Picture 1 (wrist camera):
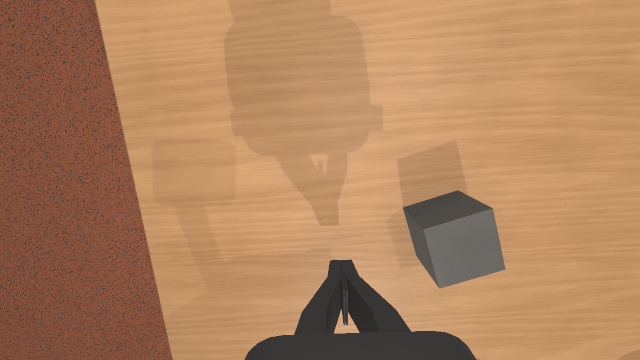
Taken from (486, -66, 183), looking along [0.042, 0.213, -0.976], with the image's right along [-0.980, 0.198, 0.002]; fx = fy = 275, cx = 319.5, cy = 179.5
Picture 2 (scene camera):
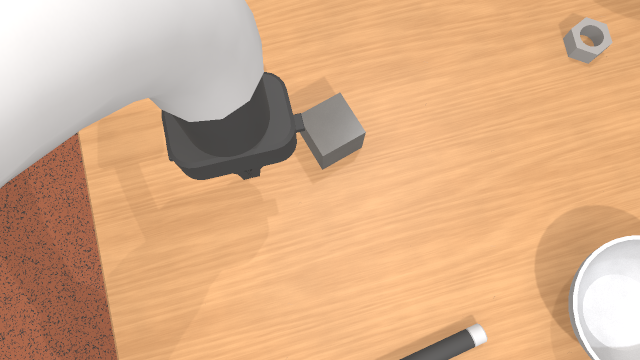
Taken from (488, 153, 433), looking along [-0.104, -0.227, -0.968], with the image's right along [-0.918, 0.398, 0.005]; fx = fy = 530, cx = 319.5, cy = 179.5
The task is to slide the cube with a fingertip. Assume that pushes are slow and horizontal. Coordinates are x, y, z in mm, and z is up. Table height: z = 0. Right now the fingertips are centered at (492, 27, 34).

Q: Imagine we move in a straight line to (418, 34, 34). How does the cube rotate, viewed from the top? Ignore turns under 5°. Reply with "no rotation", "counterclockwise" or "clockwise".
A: counterclockwise

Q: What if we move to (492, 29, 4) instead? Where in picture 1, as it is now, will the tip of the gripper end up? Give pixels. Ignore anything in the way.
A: (338, 253)

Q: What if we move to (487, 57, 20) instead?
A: (354, 301)
